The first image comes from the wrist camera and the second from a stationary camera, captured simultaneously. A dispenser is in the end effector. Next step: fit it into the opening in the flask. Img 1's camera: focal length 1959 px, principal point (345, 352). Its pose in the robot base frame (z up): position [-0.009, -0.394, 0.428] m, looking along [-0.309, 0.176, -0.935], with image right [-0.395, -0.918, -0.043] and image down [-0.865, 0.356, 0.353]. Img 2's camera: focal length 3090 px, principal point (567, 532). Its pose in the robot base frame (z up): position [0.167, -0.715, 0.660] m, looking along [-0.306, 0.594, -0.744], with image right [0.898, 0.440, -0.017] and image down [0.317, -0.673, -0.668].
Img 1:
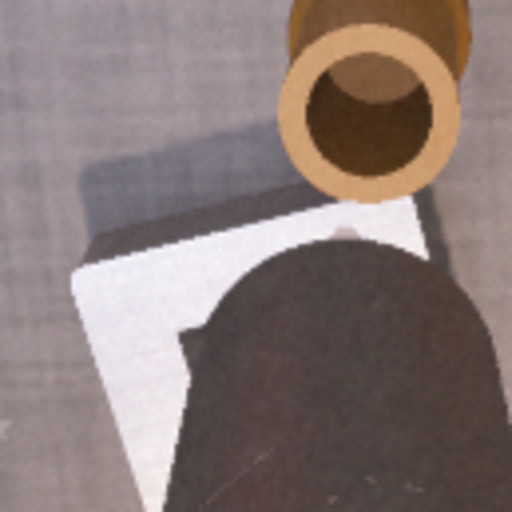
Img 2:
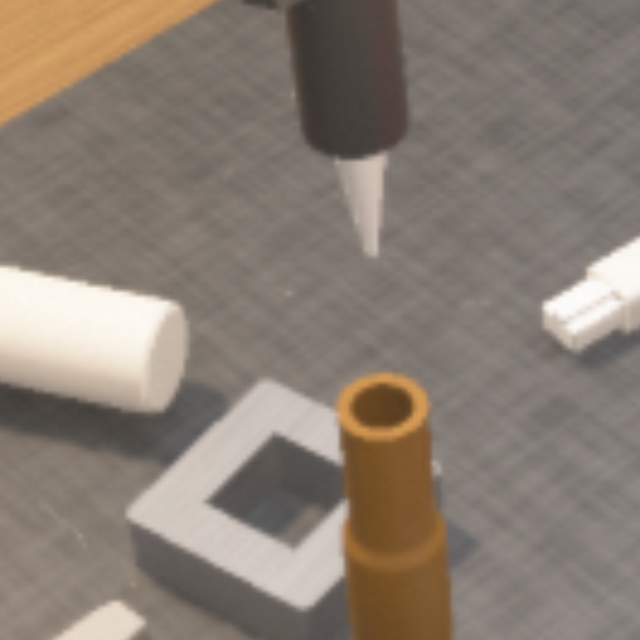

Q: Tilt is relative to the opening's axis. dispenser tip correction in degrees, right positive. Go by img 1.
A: 2
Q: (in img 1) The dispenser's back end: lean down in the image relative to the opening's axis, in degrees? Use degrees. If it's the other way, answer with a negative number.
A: -1
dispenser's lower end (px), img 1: (345, 239)
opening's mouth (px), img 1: (369, 115)
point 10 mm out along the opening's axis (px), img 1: (365, 142)
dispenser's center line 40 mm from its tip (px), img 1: (345, 441)
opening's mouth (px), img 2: (382, 406)
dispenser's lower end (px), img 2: (371, 252)
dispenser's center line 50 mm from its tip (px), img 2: (344, 37)
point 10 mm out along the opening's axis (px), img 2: (378, 368)
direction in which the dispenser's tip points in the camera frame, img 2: [0.04, 0.64, 0.77]
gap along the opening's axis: 38.8 mm
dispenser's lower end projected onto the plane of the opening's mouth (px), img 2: (384, 405)
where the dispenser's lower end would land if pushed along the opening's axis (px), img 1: (362, 115)
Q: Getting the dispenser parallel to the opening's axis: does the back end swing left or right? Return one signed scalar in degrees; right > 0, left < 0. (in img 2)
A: 1
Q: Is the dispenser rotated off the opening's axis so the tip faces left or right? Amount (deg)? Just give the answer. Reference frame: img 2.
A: right, 1°
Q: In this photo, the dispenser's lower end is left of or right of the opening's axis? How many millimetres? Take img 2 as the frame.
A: right, 0.5 mm
